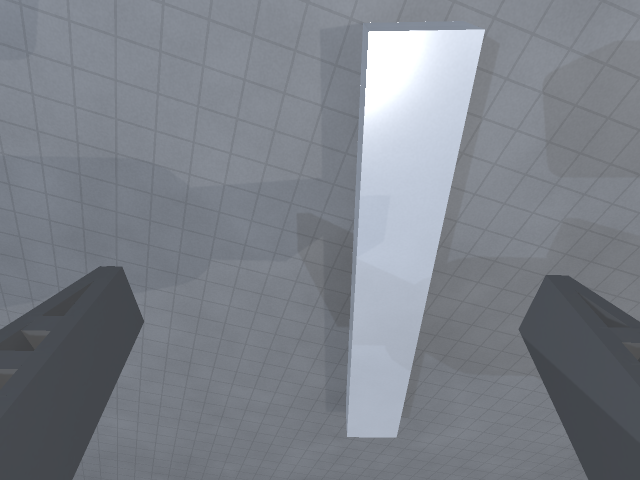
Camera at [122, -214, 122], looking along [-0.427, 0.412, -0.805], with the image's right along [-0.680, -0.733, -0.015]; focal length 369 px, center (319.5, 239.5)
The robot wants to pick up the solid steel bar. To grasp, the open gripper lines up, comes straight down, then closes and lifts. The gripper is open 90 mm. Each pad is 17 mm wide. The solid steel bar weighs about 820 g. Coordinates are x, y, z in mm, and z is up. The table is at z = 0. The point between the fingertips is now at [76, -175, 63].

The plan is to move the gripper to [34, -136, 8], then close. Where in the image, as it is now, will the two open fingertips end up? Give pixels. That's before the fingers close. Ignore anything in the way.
[226, 298] and [431, 302]

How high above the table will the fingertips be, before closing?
8 mm

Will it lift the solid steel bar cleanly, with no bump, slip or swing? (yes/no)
yes

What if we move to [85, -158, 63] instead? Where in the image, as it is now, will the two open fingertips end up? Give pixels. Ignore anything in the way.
[60, 308] and [444, 316]

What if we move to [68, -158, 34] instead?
[167, 268] and [450, 273]

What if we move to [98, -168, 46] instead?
[67, 212] and [436, 219]
